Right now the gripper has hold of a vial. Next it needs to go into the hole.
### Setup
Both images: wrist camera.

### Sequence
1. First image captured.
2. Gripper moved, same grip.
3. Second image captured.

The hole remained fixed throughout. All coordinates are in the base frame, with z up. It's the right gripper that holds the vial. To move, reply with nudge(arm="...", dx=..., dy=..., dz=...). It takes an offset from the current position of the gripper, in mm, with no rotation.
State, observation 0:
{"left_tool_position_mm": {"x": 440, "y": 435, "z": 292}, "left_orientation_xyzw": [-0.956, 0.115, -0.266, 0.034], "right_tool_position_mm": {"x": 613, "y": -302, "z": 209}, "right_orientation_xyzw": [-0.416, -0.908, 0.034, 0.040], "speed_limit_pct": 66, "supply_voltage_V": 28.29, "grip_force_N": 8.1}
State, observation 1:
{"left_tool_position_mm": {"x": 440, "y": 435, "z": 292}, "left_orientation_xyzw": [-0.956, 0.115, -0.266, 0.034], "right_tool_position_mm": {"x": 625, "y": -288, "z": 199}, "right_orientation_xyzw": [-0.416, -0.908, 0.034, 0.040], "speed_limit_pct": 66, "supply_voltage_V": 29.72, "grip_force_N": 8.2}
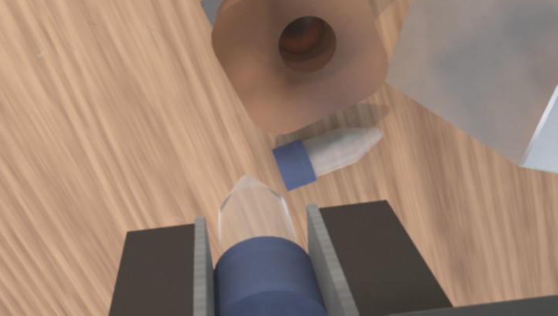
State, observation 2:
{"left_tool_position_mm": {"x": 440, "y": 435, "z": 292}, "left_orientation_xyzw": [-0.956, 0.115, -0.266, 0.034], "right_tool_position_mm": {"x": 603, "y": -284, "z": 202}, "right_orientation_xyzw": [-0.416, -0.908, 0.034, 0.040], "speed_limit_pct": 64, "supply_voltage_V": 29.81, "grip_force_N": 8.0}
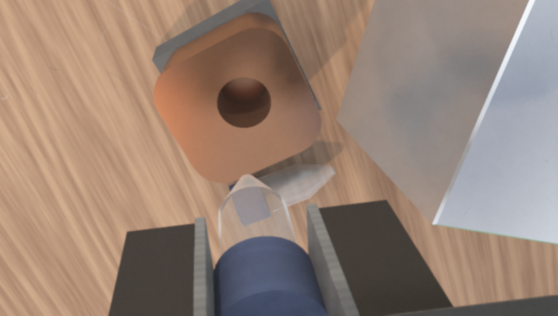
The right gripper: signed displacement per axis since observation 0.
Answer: {"x": -10, "y": 18, "z": -7}
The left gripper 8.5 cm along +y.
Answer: nudge(arm="left", dx=0, dy=85, dz=0)
